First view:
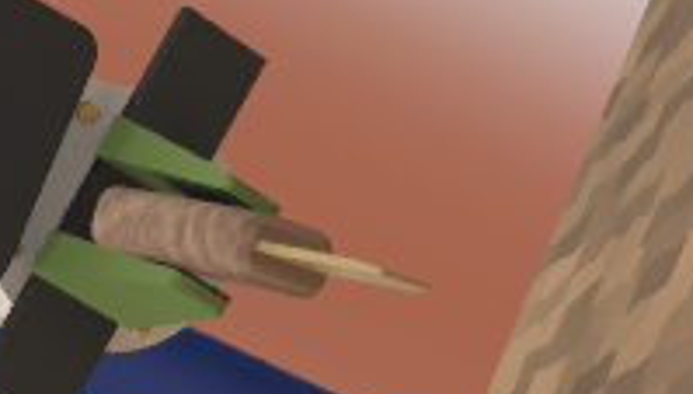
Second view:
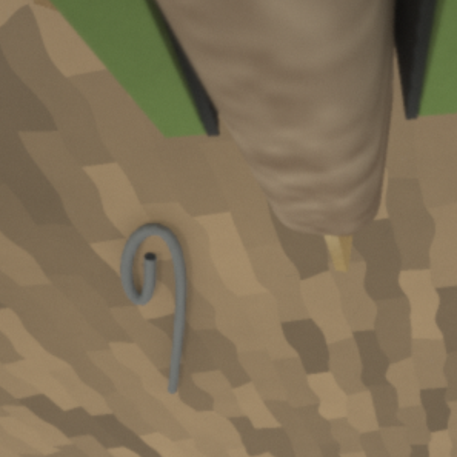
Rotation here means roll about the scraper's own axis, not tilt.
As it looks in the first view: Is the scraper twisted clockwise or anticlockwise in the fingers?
anticlockwise
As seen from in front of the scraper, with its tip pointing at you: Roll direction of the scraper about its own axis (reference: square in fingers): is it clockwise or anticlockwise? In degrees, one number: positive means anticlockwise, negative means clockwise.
13
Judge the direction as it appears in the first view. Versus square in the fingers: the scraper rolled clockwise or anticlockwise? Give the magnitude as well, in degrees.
13° anticlockwise
